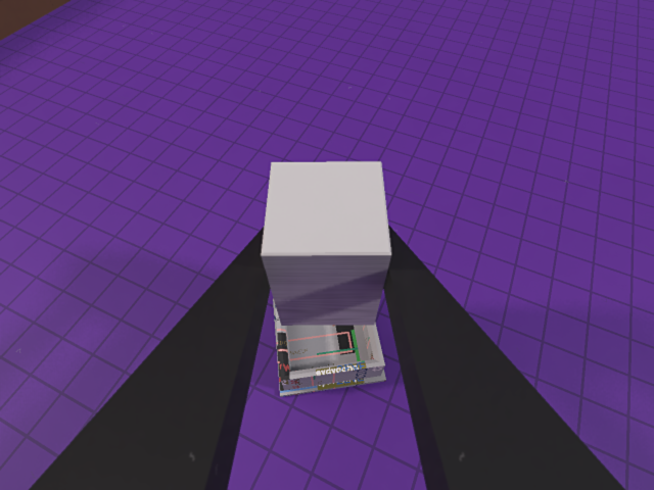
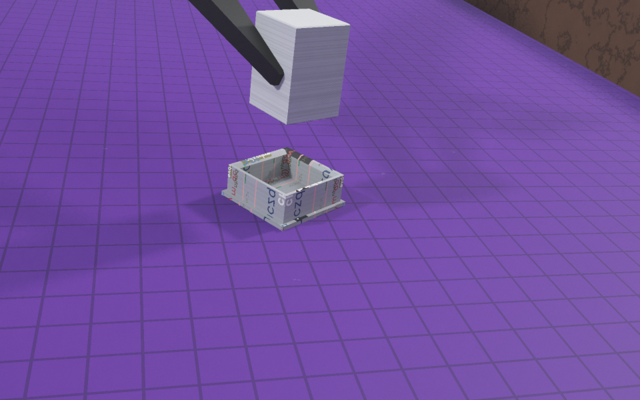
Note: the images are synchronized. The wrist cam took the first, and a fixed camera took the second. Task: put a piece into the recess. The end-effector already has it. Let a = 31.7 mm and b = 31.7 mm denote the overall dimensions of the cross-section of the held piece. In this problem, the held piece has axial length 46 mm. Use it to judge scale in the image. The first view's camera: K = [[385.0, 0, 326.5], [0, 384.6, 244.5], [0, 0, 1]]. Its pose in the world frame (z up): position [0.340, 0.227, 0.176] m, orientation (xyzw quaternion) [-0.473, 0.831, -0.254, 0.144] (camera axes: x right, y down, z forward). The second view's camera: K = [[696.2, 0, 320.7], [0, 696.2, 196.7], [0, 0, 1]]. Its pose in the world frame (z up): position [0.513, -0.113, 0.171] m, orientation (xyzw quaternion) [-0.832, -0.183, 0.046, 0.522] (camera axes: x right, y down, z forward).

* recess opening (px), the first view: (326, 323)
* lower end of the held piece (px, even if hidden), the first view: (327, 284)
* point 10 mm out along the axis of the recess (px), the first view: (325, 314)
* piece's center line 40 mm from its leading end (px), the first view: (326, 217)
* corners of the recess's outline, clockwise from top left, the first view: (282, 292), (358, 283), (374, 357), (289, 370)
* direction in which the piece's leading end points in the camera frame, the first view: [0.01, 0.55, 0.83]
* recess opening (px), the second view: (286, 169)
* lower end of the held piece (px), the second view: (293, 110)
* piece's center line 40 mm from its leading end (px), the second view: (301, 30)
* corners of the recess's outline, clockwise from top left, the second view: (238, 165), (287, 150), (334, 174), (286, 191)
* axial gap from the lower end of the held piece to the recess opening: 33.4 mm
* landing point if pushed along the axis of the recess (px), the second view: (287, 171)
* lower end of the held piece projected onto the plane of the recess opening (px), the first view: (327, 320)

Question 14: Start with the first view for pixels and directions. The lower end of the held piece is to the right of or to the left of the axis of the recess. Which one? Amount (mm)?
right, 0.7 mm

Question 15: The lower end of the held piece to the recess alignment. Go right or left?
left

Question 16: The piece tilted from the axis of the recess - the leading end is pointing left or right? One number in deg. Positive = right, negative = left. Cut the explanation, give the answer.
+1

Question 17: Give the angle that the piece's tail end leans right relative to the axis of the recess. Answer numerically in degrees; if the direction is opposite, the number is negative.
-1

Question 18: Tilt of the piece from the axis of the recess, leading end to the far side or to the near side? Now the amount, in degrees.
far side, 1°

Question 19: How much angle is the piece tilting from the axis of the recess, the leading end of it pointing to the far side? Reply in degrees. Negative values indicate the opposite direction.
+1

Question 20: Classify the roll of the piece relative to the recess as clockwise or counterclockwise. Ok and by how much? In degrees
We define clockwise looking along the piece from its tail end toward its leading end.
clockwise, 8°

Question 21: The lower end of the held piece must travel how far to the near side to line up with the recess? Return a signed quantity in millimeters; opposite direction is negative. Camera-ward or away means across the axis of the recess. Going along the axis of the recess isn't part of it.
+1.4

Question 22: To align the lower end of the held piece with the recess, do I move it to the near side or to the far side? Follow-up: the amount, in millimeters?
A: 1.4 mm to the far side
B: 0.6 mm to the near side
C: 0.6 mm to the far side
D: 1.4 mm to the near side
D
